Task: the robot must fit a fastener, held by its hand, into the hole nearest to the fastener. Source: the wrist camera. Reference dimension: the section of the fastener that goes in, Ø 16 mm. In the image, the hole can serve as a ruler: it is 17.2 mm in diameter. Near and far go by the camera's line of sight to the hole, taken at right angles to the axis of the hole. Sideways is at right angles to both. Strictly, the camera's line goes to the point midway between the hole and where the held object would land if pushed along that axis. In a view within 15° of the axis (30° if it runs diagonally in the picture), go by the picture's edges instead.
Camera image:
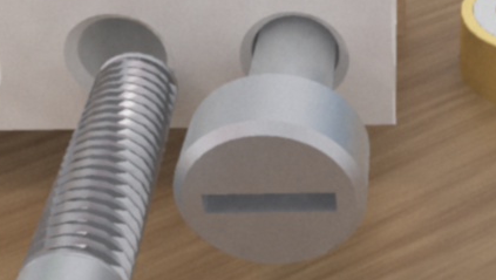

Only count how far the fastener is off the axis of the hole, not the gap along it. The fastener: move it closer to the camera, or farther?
Closer
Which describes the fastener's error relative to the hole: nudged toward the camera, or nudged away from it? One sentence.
It's nudged away from the camera.
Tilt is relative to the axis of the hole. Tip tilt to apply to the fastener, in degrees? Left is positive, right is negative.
-3°
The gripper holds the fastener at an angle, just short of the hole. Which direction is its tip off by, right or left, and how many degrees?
Left, 3 degrees
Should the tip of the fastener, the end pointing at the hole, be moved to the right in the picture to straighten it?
Yes
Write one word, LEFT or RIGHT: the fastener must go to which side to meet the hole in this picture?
LEFT
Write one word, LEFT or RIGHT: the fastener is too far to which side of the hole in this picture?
RIGHT
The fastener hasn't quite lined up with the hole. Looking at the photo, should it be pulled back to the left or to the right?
It should be pulled back to the left.
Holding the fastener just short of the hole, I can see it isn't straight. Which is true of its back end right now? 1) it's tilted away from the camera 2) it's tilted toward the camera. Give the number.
2
